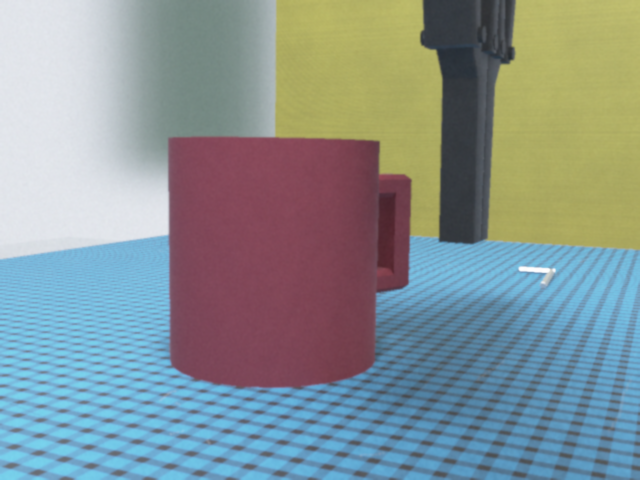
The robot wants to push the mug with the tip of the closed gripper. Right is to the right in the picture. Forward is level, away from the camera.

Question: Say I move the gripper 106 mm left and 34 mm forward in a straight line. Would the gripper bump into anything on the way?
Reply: Yes.
